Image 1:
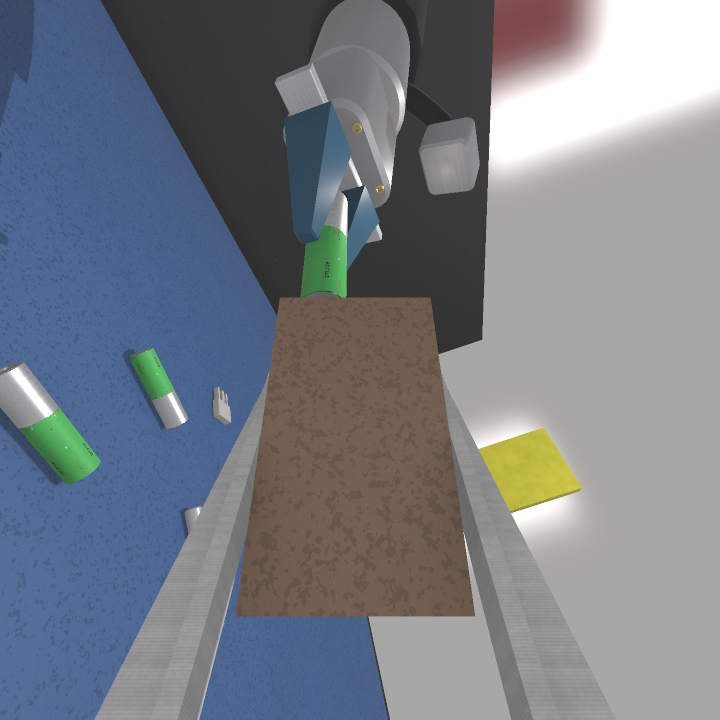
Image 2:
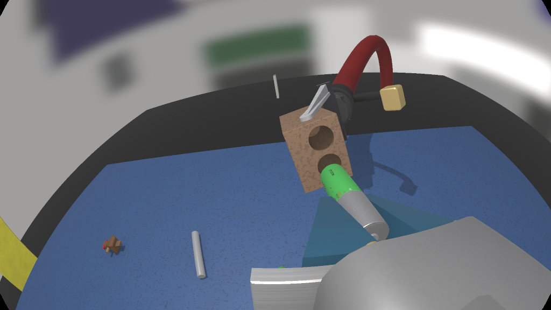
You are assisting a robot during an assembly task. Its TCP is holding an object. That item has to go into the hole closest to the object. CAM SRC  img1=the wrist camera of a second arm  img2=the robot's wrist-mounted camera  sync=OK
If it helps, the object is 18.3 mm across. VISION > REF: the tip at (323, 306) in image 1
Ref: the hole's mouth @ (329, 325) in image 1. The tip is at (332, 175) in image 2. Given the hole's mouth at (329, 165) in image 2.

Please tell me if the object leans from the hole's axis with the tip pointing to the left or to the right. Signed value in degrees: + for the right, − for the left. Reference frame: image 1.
0
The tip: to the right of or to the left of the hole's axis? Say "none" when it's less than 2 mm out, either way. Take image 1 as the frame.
left
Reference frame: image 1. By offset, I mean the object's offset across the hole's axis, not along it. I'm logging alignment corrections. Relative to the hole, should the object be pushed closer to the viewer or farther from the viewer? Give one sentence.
It should be pushed closer to the viewer.
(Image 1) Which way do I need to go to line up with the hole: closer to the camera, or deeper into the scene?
Closer to the camera.
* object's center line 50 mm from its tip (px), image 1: (327, 223)
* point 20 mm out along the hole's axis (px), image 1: (331, 286)
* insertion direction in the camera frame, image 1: [0.00, 0.84, -0.54]
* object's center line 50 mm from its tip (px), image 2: (359, 218)
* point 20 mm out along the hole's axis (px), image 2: (337, 176)
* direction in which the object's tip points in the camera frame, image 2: [-0.01, -0.32, 0.95]
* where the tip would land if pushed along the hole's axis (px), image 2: (328, 169)
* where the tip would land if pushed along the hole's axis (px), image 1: (321, 328)
